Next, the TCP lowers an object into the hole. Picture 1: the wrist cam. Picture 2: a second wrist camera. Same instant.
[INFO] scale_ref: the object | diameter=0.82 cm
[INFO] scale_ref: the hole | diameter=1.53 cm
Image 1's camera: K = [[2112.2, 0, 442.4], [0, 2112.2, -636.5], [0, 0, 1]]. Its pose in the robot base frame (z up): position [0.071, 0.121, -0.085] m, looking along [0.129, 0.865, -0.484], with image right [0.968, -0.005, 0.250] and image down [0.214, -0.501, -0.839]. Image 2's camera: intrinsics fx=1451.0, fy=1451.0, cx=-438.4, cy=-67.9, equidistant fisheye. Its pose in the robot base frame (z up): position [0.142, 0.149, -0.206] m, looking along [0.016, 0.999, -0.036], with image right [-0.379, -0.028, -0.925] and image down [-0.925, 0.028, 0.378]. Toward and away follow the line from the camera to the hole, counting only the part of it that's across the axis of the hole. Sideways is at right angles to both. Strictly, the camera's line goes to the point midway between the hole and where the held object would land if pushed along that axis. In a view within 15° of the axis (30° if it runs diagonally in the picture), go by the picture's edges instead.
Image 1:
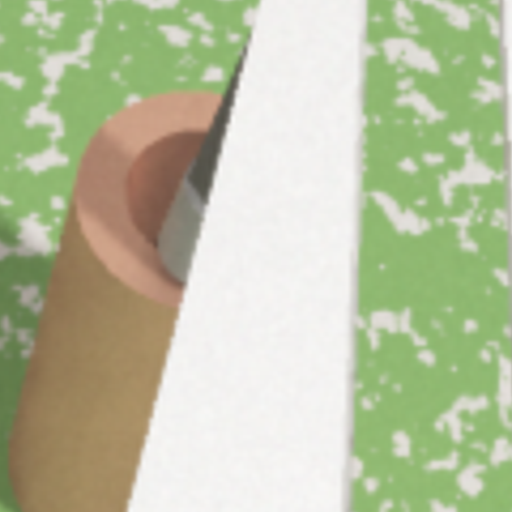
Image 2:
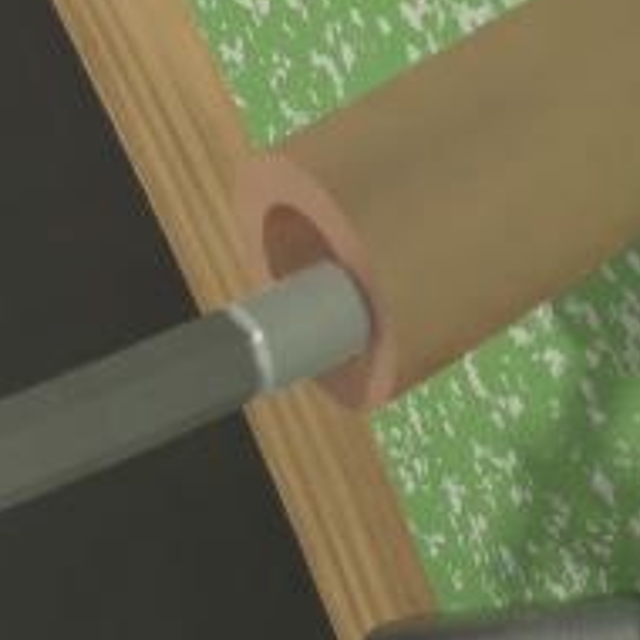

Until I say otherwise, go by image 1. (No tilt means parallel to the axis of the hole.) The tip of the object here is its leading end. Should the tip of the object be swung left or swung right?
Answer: It should be swung right.

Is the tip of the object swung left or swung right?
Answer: It's swung left.

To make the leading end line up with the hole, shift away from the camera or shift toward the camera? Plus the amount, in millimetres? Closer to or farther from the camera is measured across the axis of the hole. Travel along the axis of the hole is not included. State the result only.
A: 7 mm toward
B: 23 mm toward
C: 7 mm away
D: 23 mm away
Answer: C

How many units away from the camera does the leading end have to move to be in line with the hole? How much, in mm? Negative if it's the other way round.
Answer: 7

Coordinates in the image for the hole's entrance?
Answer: (204, 196)

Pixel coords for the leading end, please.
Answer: (197, 255)

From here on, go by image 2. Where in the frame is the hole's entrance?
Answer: (311, 284)

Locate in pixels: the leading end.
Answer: (348, 302)

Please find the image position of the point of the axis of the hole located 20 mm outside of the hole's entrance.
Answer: (111, 391)

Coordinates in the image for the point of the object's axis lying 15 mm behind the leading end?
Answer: (192, 375)

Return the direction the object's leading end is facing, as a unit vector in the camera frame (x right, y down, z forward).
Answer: [0.95, -0.30, 0.04]

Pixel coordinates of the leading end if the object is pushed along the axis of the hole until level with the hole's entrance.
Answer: (352, 300)

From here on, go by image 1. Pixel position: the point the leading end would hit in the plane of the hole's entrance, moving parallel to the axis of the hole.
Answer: (196, 257)
